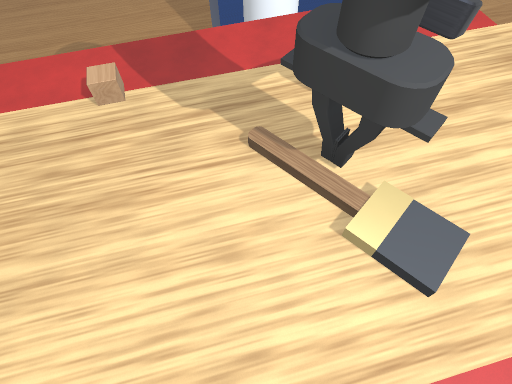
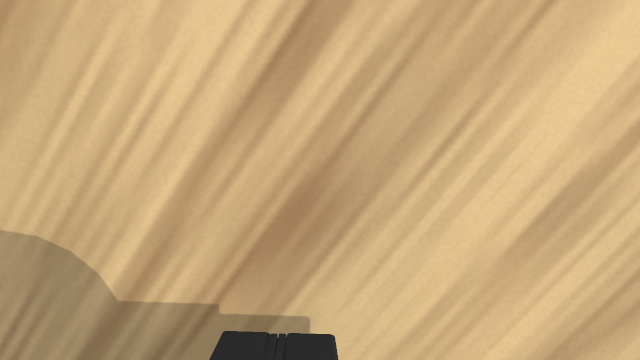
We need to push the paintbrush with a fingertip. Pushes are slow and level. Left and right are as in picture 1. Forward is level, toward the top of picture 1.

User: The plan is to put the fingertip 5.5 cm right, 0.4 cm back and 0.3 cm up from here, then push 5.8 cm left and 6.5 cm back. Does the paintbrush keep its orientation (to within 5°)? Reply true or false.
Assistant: true
